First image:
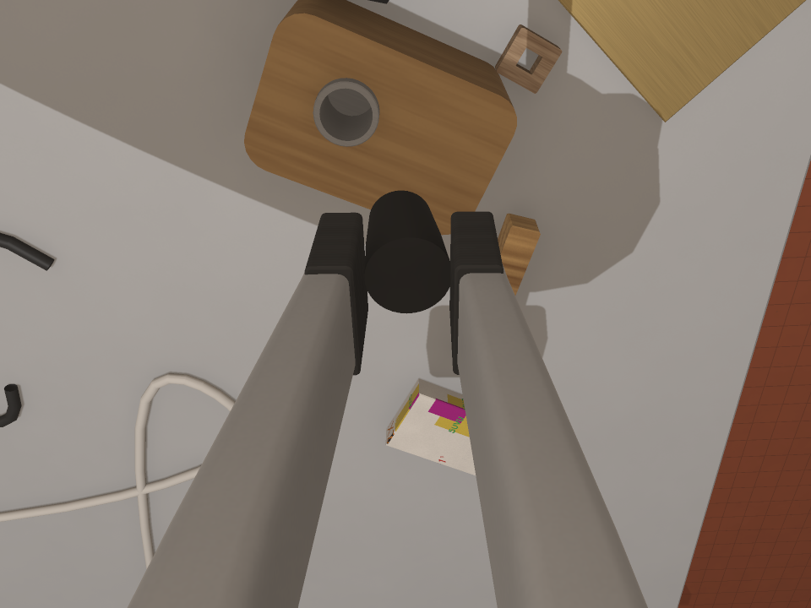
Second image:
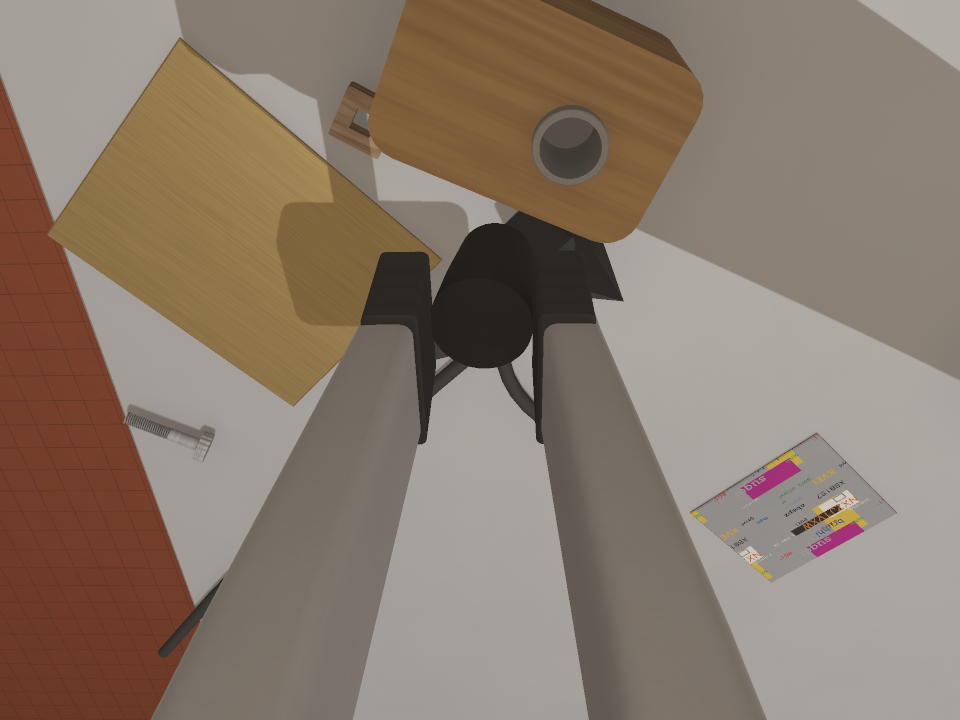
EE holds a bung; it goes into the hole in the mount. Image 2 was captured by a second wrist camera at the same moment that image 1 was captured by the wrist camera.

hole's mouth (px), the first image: (346, 115)
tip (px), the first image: (400, 219)
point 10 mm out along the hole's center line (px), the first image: (344, 124)
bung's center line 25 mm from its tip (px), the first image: (407, 267)
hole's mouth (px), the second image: (570, 148)
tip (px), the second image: (496, 257)
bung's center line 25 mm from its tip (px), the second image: (483, 314)
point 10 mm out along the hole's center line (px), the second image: (571, 159)
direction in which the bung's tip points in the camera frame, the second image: [0.11, -0.55, 0.83]
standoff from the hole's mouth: 80.5 mm
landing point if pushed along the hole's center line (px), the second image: (505, 141)
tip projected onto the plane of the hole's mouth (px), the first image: (401, 120)
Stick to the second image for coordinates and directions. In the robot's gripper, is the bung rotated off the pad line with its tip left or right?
right
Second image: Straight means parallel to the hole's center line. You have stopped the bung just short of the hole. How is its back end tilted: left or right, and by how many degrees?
Left, 4°
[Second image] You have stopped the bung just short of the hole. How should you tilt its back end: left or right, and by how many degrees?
Right, 4°
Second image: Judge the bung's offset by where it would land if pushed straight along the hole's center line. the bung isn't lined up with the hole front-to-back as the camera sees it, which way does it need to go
back, away from the camera
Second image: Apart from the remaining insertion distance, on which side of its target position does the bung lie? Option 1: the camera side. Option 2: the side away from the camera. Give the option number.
1
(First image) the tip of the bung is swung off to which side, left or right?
left
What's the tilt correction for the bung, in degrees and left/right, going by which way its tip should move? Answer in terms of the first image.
4° right
